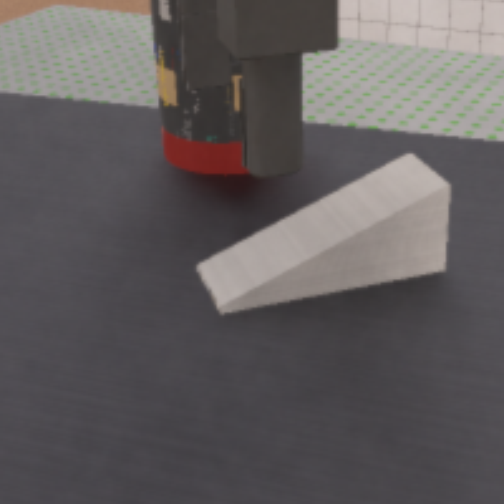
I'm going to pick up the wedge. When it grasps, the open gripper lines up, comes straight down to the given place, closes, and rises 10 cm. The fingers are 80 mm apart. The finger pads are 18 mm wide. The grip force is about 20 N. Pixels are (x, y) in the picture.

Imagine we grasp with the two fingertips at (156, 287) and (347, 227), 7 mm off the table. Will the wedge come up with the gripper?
No
